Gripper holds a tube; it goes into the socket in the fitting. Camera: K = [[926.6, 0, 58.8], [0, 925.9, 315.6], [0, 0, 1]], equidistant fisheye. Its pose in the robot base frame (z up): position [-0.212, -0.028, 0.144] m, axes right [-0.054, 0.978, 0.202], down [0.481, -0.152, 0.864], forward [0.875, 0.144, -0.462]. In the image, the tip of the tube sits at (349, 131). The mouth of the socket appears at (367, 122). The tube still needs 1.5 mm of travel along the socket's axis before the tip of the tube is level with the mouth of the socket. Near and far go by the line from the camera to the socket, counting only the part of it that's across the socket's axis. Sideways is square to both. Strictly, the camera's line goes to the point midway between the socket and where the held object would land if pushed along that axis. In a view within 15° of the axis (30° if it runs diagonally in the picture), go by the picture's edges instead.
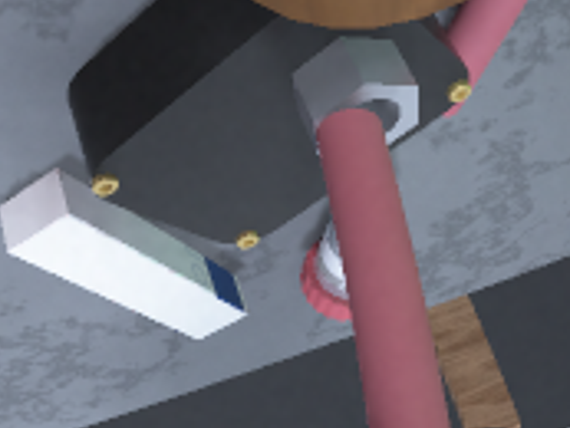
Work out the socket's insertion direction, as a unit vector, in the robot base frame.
[0.00, 0.00, -1.00]
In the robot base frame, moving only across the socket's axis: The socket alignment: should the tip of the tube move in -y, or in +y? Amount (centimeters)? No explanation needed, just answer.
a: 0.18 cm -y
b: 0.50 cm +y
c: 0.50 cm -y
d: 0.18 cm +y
b
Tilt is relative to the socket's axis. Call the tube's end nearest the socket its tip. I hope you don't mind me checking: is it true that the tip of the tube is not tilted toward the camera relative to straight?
Yes
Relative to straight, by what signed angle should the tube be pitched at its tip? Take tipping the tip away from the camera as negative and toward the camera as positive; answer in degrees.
+7°
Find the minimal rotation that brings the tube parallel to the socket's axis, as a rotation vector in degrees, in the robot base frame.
[-11, 0, 0]
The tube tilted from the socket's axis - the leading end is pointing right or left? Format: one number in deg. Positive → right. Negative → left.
9
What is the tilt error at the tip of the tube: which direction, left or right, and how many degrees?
Right, 9°
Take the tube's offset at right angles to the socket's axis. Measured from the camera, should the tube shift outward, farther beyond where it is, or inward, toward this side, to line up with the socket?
Outward
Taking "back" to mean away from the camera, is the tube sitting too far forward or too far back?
too far forward
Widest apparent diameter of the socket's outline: 71 px
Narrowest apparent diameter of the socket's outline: 39 px
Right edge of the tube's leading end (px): (380, 120)
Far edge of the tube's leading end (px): (357, 150)
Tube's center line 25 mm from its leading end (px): (372, 233)
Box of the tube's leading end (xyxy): [315, 108, 381, 152]
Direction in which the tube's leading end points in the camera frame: [0.00, -0.87, 0.49]
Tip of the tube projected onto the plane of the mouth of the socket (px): (346, 125)
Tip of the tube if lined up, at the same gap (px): (370, 128)
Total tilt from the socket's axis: 11°
